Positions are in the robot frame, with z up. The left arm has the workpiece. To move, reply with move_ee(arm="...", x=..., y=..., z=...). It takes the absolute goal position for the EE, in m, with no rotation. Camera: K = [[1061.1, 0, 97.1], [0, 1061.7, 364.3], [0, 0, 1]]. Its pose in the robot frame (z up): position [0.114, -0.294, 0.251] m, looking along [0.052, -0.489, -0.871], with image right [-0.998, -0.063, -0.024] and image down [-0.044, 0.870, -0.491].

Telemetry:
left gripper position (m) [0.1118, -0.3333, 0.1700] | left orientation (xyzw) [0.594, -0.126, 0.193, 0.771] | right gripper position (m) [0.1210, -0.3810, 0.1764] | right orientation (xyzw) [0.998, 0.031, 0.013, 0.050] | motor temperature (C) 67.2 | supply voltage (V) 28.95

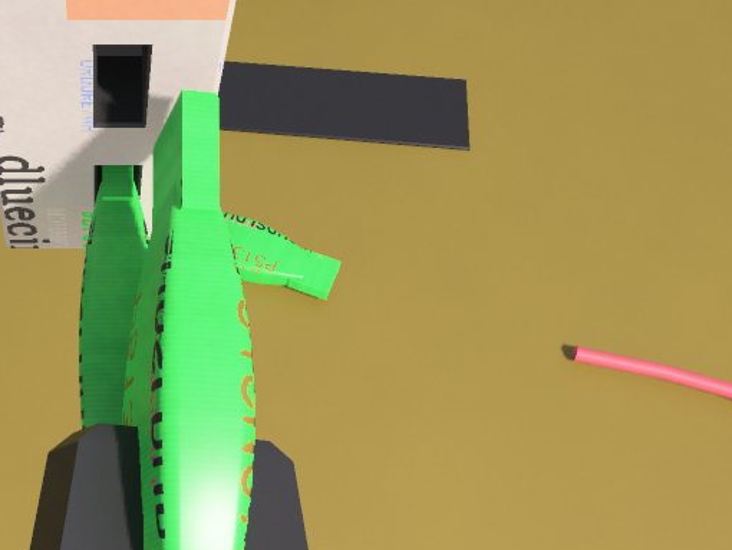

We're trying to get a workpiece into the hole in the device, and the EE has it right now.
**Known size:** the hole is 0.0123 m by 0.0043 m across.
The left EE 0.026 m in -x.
move_ee(arm="left", x=0.0858, y=-0.3333, z=0.1700)
